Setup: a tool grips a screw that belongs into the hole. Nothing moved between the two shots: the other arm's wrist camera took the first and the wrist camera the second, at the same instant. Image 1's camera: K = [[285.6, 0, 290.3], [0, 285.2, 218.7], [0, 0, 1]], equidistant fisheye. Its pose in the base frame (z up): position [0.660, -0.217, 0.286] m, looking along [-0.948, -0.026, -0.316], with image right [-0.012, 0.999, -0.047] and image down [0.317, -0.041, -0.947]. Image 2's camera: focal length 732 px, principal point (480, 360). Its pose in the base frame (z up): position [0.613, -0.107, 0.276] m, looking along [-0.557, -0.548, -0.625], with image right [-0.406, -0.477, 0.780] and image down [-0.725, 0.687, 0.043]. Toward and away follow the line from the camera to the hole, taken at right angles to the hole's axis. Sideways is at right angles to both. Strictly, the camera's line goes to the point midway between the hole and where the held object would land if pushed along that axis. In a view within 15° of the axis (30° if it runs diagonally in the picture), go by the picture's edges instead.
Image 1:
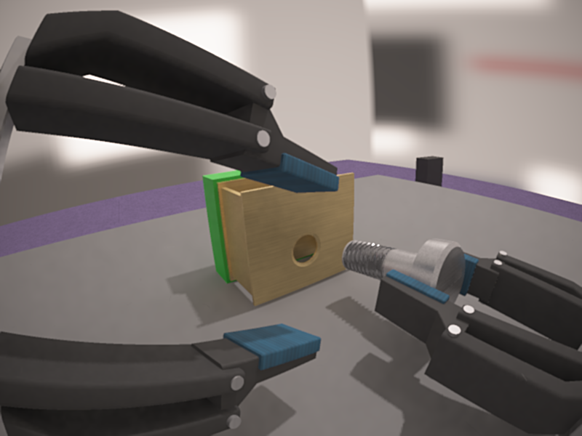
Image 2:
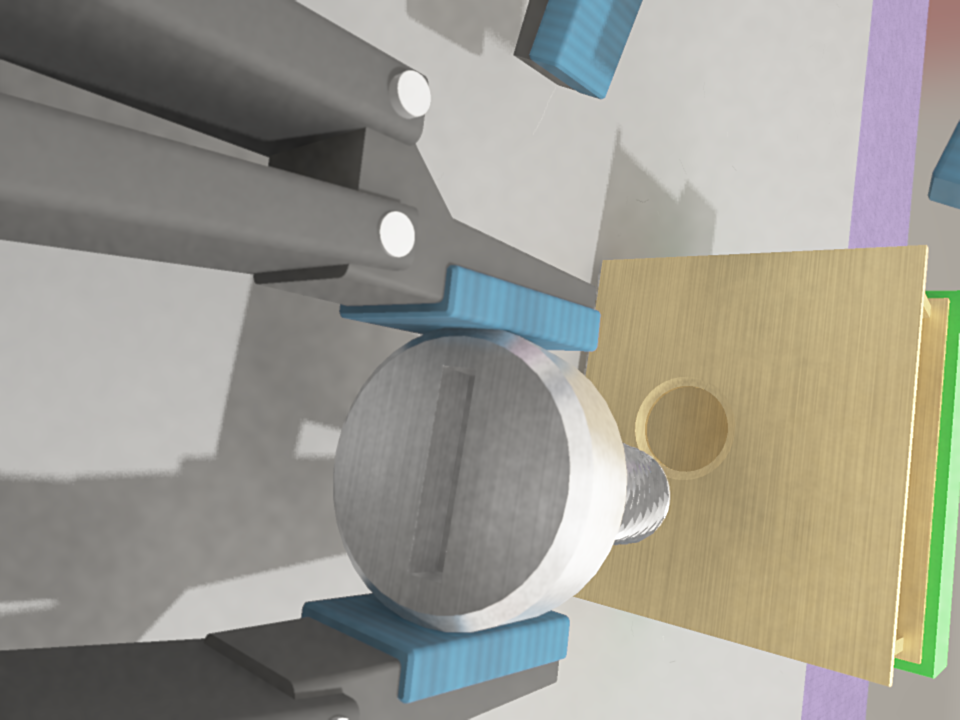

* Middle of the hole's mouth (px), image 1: (306, 249)
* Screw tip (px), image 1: (352, 254)
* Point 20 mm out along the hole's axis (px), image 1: (326, 260)
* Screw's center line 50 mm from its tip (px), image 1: (418, 272)
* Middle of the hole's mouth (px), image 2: (683, 427)
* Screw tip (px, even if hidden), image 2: (623, 494)
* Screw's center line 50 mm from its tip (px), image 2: (513, 479)
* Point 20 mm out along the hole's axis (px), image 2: (646, 414)
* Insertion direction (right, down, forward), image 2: [0.60, 0.21, 0.77]
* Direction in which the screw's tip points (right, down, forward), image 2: [0.49, 0.20, 0.85]
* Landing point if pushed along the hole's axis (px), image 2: (673, 501)
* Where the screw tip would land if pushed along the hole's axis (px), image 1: (326, 243)
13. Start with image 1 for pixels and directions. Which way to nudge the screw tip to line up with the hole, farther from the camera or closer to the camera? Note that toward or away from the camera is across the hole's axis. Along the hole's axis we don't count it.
Closer
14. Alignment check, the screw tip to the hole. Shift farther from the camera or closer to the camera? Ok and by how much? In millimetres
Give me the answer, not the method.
Closer, 14.0 mm
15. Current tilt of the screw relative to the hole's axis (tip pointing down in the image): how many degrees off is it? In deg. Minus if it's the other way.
7
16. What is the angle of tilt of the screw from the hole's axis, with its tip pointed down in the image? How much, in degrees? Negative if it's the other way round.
7
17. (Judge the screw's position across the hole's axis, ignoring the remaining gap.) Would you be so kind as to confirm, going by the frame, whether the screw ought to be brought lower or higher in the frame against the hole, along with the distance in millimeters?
Lower, 10.1 mm
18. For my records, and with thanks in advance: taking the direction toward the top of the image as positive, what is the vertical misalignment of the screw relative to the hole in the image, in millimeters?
+10.1 mm
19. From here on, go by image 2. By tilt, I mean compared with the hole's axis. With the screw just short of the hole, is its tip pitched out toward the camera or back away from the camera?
Back away from the camera
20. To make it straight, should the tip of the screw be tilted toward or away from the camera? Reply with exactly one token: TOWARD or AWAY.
TOWARD
